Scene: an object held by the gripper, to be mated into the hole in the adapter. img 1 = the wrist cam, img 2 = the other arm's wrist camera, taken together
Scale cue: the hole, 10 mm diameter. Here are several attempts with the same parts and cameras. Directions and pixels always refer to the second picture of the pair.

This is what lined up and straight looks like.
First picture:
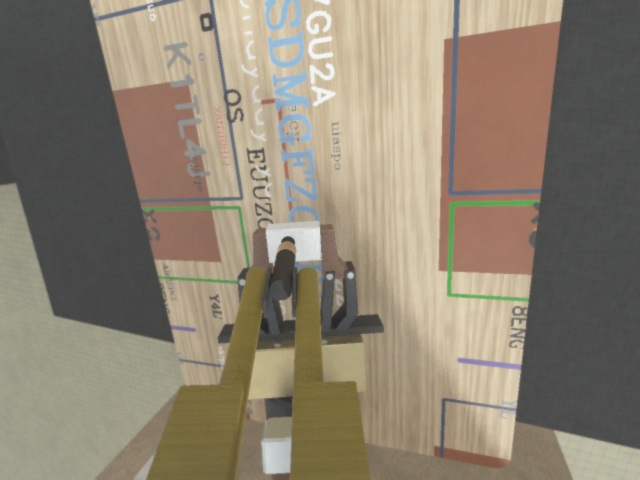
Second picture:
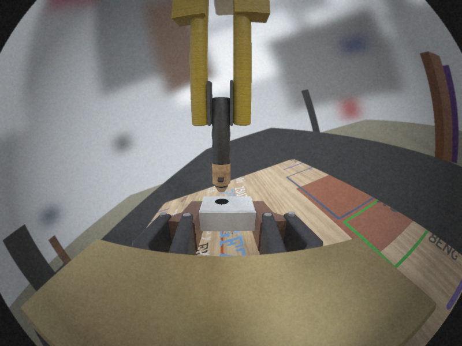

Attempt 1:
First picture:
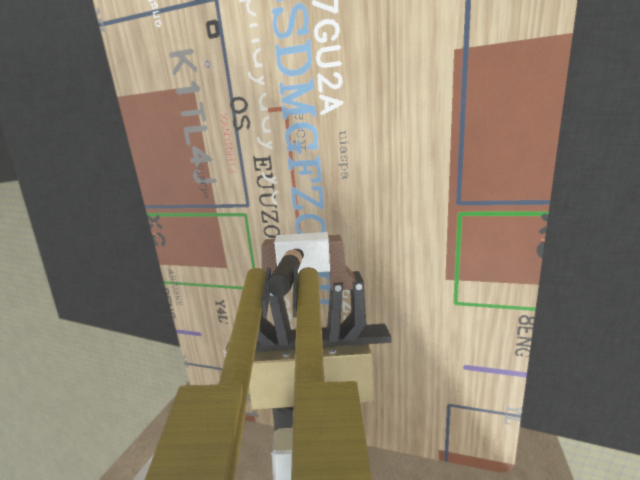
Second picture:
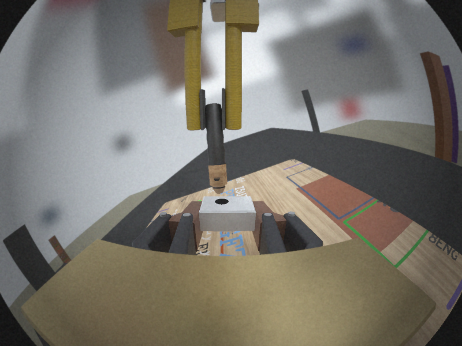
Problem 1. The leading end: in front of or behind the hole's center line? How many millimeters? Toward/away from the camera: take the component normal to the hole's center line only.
1.6 mm behind
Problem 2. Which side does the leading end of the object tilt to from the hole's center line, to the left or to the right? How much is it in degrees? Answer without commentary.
3.6° right
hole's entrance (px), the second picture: [221, 201]
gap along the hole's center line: 6.2 mm
